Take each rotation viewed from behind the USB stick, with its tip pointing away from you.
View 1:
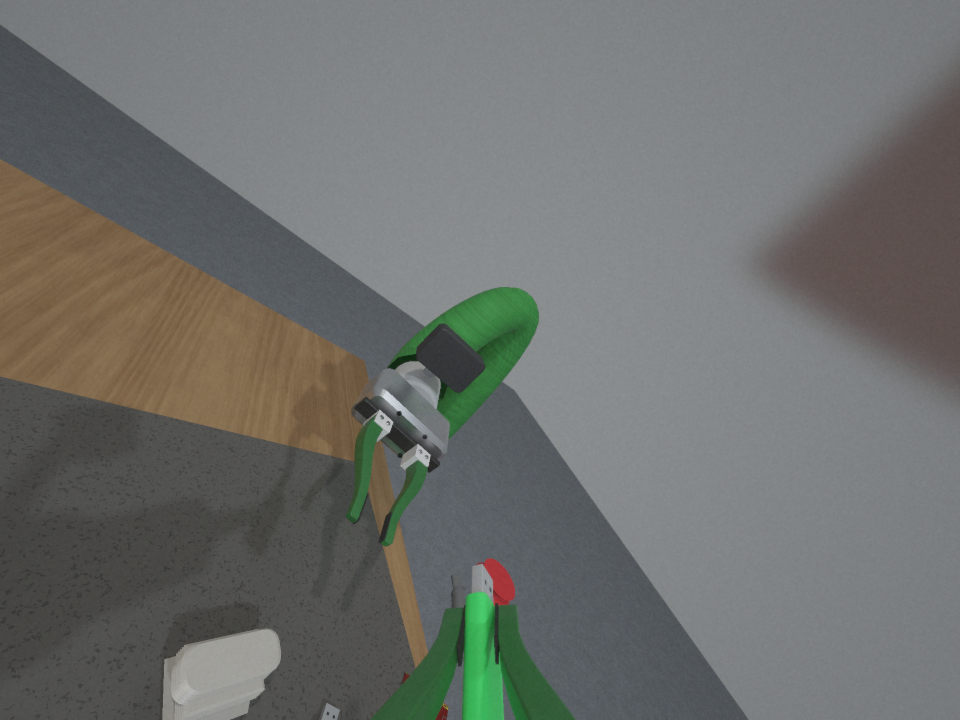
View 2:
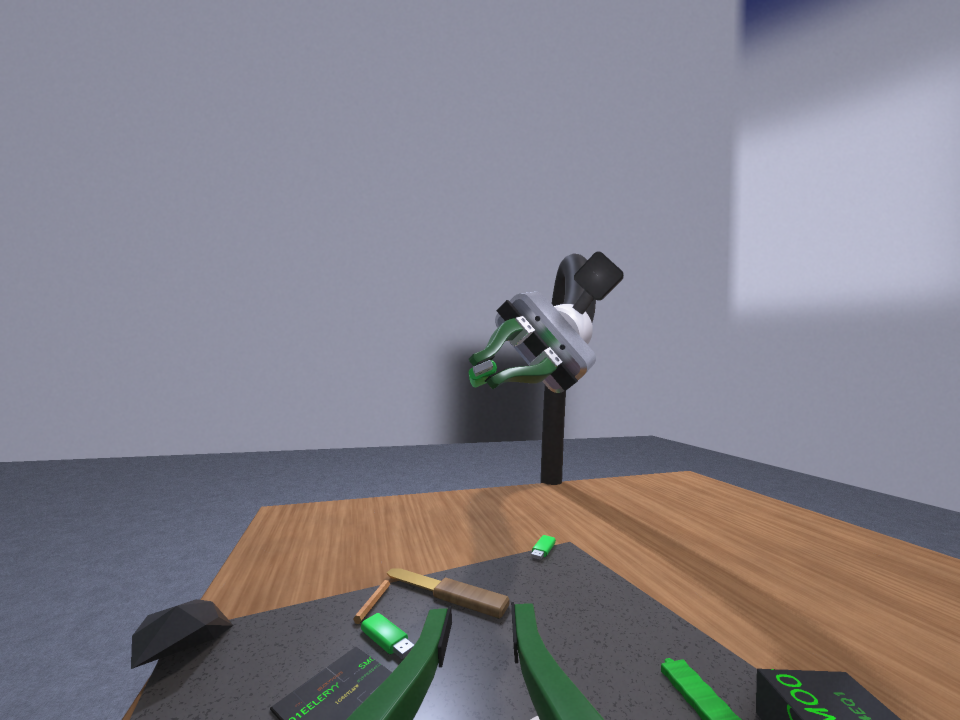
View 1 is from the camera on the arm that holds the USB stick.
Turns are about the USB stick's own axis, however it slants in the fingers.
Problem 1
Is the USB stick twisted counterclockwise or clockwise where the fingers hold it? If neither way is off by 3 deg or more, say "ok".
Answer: Counterclockwise

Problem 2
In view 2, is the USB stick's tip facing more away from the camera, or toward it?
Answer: Toward
